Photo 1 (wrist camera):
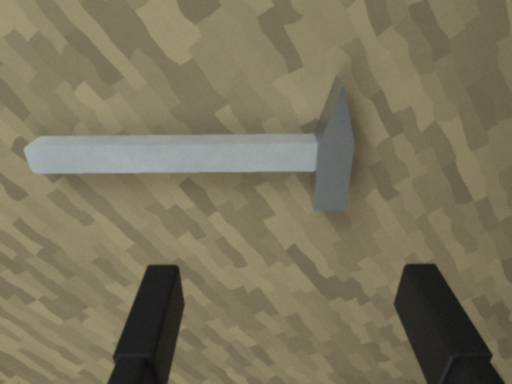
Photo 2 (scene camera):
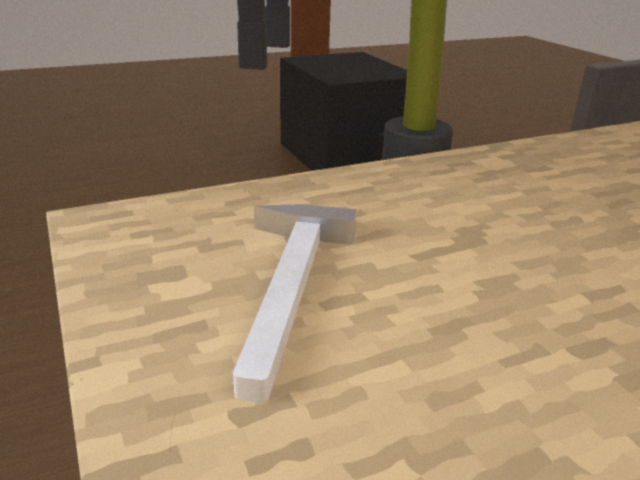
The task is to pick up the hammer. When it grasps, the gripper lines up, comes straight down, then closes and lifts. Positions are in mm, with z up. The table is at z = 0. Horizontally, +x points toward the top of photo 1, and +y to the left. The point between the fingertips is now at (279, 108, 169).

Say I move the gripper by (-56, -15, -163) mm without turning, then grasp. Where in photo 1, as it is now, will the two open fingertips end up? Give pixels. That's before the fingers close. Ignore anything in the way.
(246, 184) and (331, 184)

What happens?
A finger hits the hammer on the way in.

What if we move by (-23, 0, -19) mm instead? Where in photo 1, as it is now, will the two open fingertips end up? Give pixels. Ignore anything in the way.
(197, 293) and (368, 292)

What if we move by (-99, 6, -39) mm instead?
(203, 366) and (325, 366)
